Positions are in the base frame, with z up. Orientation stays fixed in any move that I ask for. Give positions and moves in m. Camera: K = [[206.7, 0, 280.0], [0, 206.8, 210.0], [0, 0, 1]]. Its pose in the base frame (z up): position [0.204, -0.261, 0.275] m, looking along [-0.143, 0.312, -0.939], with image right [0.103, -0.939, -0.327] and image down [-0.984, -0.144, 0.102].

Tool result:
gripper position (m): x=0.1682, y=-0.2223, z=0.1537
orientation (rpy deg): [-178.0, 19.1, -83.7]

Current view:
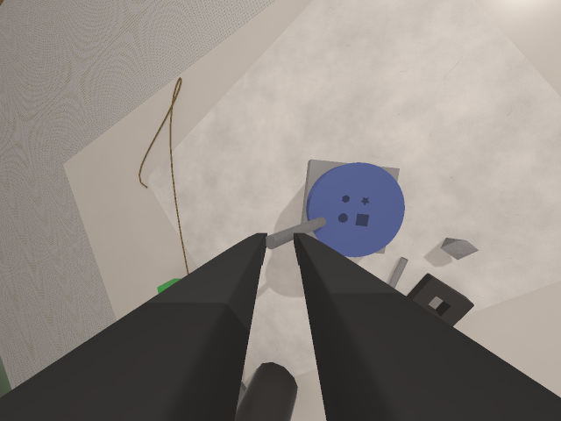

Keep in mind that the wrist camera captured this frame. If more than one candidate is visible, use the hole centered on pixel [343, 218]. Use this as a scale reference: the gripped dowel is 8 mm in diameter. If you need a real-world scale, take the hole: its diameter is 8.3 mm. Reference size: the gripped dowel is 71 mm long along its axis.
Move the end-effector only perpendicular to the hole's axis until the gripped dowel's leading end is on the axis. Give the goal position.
x=0.1723, y=-0.2402, z=0.1474
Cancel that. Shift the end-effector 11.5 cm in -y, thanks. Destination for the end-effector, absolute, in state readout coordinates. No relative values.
x=0.1682, y=-0.3373, z=0.1537
